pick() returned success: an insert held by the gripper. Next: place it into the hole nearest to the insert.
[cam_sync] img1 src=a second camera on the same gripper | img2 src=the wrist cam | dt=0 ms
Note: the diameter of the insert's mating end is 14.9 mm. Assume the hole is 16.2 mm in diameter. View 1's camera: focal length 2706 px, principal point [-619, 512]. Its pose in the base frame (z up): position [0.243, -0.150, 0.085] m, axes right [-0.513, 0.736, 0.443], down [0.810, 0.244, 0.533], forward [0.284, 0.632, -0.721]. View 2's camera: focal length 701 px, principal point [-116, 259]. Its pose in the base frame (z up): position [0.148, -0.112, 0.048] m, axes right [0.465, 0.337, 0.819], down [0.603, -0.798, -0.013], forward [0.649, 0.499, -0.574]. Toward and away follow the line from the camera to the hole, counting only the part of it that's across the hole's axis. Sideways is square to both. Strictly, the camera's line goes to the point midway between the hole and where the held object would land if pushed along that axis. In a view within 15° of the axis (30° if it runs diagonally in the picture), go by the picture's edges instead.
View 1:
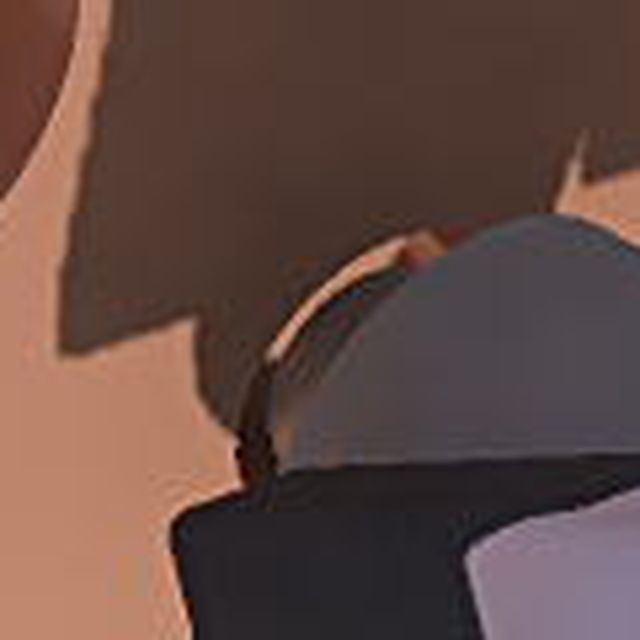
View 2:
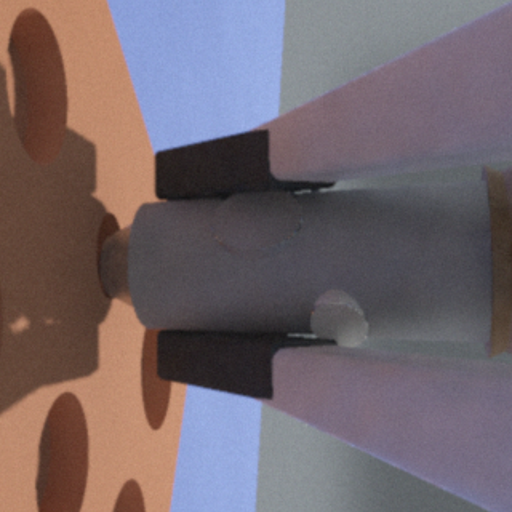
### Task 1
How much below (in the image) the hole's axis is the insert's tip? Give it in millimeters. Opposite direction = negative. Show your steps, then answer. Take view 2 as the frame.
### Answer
Tip at [110, 265], hole at [110, 256]
Gap along the axis ≈ 0.4 mm
Pushed straight in, it lands at [108, 265]
Its miss has a component of 9.5 px toward the bottom of the picture
Scale that way ≈ 5.44 px/mm
Offset = 9.5 / 5.44 = 1.7 mm
Answer: 1.7
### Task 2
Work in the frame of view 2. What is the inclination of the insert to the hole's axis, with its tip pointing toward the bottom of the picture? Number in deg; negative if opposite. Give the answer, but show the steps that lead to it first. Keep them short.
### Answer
Tip at [110, 265]
50 mm back along its center line: [466, 261]
If it were straight, that would be at [465, 263]
The difference has a component of 1.4 px toward the top of the picture
At about 7.13 px/mm, that's 1.4 / 7.13 = 0.2 mm
Its tail end leans asin(0.2 / 50) = 0° that way
Answer: 0
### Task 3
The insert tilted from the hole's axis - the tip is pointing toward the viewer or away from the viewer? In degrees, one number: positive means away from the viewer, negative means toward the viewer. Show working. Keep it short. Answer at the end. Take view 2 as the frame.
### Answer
Tip at [110, 265]
50 mm back along its center line: [466, 261]
If it were straight, that would be at [465, 263]
The difference has a component of 1.6 px toward the viewer
At about 0.75 px/mm, that's 1.6 / 0.75 = 2.1 mm
Its tail end leans asin(2.1 / 50) = 2° that way, so its tip points away from the viewer
Answer: 2
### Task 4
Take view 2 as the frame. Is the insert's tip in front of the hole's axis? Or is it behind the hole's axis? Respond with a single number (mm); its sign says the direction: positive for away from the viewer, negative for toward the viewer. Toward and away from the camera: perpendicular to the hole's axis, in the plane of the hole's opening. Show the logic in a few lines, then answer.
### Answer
View 2: tip at [110, 265], hole at [110, 256]
View 1: tip at [353, 366], hole at [369, 379]
Let g be the gap along the axis, d the offset away from view 2's camera, and s the offset downward in view 2
s ≈ 1.7 mm
In view 2 it looks -0.1 mm out along the axis: 0.96 g + 0.29 d = -0.1
In view 1 it looks -0.1 mm across the axis (down is positive): 0.76 d + 0.65 s = -0.1
Solving: g = 0.4 mm, d = -1.6 mm
Answer: -1.6
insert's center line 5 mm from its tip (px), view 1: [429, 415]
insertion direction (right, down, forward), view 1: [-0.44, -0.53, 0.72]
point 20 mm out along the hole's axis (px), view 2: [230, 254]
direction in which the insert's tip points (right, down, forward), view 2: [-0.79, 0.02, 0.61]
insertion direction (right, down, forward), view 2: [-0.82, 0.01, 0.57]
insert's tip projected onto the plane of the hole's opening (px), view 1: [347, 362]
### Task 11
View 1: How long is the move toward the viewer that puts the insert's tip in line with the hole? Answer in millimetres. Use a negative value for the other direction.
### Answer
-2.4
